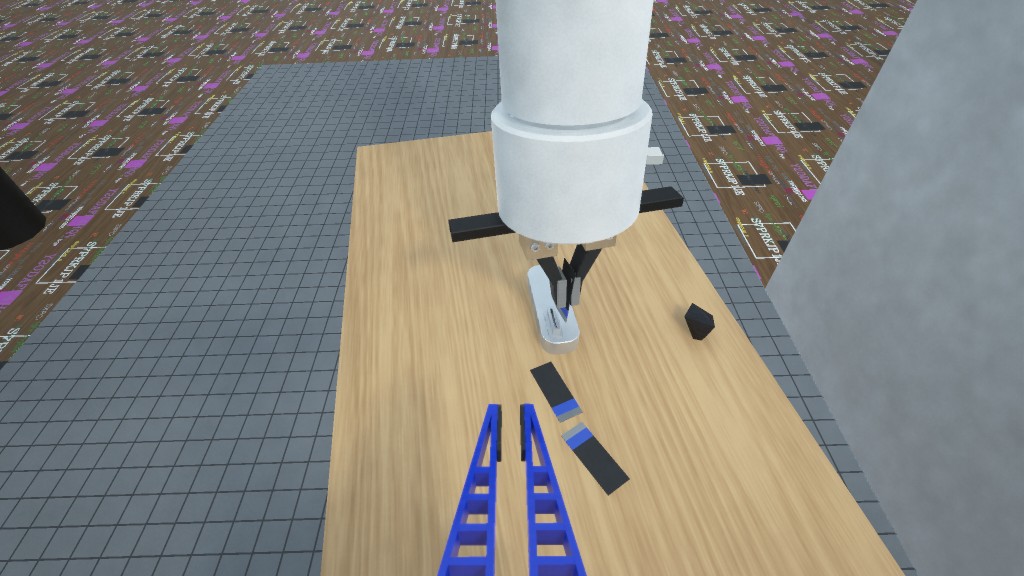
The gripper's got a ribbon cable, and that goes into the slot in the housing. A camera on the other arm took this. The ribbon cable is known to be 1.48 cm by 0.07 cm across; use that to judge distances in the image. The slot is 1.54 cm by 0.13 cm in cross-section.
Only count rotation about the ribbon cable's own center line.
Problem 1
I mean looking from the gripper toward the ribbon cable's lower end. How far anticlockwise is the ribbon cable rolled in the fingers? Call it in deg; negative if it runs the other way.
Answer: 7
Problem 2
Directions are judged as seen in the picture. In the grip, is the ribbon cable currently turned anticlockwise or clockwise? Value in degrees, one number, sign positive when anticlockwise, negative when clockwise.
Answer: 7
